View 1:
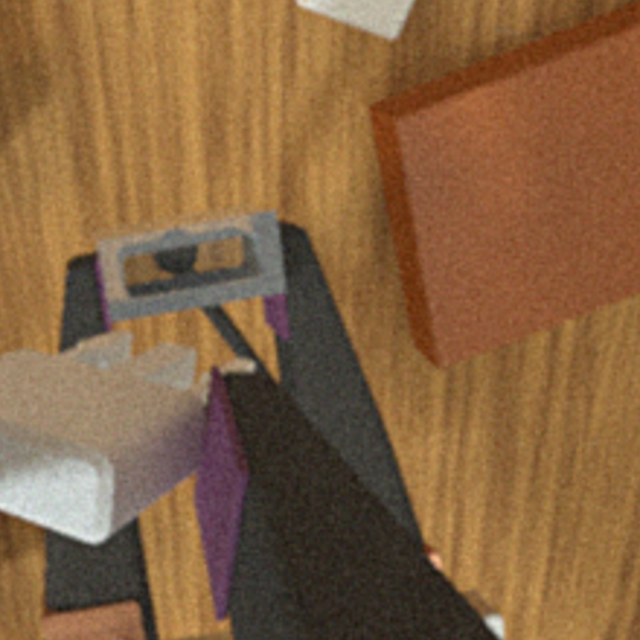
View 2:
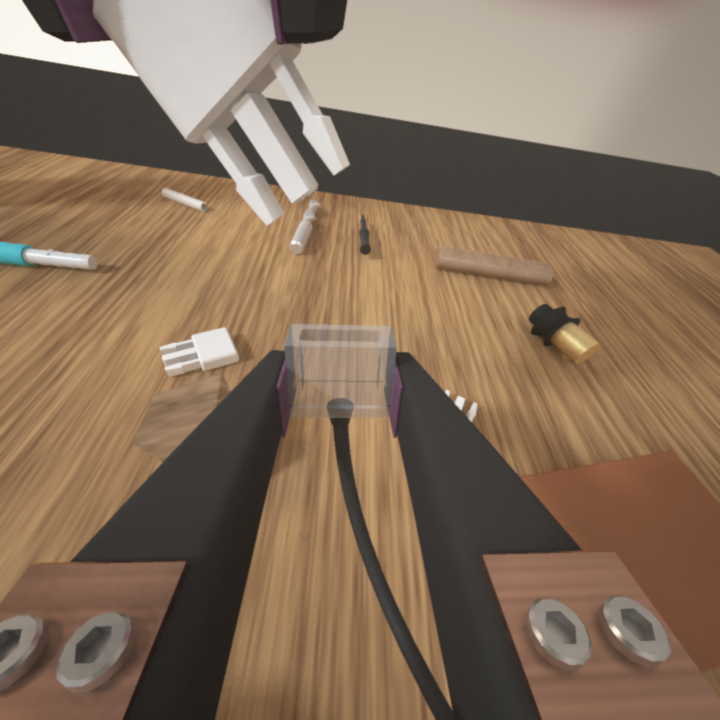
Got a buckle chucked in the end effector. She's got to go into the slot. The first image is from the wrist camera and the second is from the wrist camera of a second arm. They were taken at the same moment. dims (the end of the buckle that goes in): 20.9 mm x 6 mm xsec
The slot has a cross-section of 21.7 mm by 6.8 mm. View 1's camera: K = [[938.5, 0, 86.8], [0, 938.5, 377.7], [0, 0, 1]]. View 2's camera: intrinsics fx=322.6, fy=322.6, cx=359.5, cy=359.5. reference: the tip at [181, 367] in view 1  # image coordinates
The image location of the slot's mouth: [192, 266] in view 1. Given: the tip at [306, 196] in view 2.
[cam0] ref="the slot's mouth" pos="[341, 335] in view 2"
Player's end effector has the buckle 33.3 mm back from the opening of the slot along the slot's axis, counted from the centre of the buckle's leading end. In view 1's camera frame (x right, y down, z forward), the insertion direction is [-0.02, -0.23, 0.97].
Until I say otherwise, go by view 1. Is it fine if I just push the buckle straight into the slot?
Not yet. Tilt the buckle's rear end 34 degrees right and 4 degrees toward the top of the picture, pivoting on its tip. Twist it 15 degrees counterclockwise, as seen from its rear end. Shift the buckle 5.5 mm right and 8.8 mm toward the top of the picture. Then slide it straight in.
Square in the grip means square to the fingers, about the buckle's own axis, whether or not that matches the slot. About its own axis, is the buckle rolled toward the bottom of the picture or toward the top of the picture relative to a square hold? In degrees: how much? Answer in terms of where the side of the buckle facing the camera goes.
Down, 1 degree
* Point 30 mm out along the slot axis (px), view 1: [223, 293]
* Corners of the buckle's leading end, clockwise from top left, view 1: [118, 329], [254, 361], [248, 409], [114, 373]
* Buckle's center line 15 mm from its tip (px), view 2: [254, 113]
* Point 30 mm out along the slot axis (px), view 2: [342, 211]
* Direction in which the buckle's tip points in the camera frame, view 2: [0.53, 0.73, 0.43]
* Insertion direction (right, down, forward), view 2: [-0.04, 0.86, 0.51]
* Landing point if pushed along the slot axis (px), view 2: [312, 348]
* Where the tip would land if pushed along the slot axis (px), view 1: [156, 322]
